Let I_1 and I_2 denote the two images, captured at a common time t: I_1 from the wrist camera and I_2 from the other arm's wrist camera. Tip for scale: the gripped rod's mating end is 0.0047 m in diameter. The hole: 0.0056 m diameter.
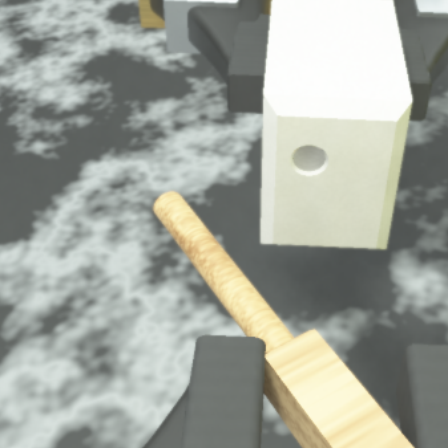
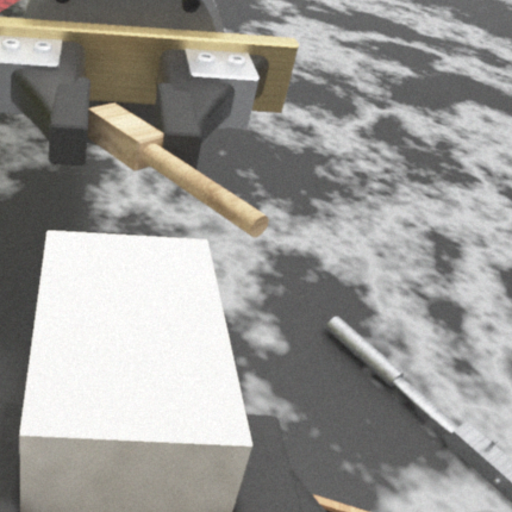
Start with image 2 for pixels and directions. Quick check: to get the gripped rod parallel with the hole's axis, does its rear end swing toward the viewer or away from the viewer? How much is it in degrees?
12 degrees away
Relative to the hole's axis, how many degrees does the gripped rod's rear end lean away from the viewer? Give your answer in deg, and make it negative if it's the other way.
-12
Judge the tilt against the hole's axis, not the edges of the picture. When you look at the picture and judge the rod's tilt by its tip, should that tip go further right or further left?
The tip should go further left.
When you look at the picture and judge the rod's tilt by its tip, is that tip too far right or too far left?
The tip is too far right.
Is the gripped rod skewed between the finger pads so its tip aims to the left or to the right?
right
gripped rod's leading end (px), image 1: [167, 204]
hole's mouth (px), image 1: [309, 160]
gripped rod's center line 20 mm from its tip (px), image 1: [233, 289]
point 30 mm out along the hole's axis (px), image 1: [308, 292]
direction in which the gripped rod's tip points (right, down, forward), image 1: [-0.55, -0.55, 0.63]
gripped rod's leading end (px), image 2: [259, 226]
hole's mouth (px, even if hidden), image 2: [145, 285]
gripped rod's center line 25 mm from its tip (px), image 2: [173, 169]
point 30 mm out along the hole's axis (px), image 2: [138, 192]
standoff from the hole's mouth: 16 mm
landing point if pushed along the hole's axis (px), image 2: [278, 280]
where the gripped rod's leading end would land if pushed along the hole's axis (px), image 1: [181, 142]
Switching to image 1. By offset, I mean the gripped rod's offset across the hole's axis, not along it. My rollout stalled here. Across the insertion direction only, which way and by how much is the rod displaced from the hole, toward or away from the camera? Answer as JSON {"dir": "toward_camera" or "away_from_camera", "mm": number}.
{"dir": "toward_camera", "mm": 1}
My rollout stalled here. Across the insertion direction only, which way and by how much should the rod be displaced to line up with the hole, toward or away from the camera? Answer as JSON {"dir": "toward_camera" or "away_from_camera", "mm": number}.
{"dir": "away_from_camera", "mm": 1}
